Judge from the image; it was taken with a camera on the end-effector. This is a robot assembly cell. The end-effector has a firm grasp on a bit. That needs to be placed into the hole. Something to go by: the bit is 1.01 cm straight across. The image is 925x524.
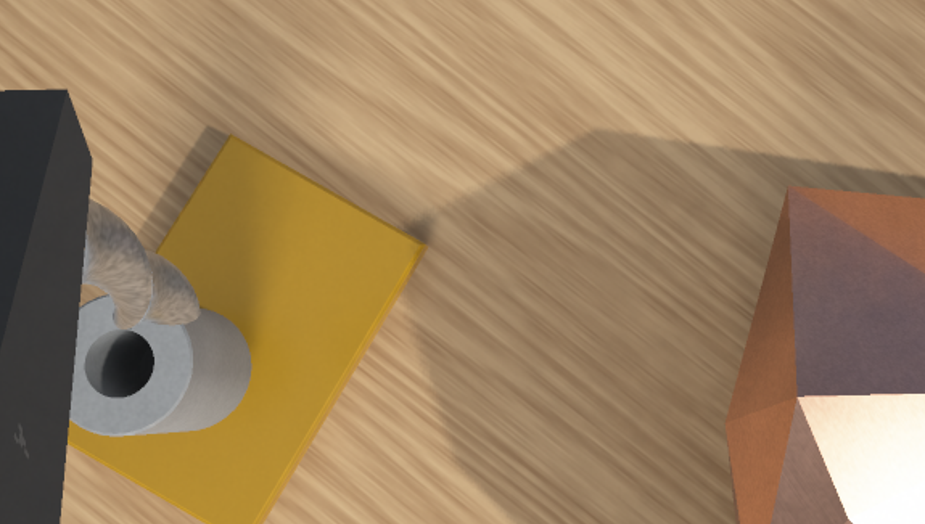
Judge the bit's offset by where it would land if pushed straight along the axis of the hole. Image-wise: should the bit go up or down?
Down
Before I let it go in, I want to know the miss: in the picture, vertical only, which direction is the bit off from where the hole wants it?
Up
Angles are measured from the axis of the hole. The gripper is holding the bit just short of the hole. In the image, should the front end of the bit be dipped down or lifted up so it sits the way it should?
up
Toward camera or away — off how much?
14.0 mm toward the camera.
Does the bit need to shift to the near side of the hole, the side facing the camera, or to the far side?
far
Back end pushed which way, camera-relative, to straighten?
Away from the camera.
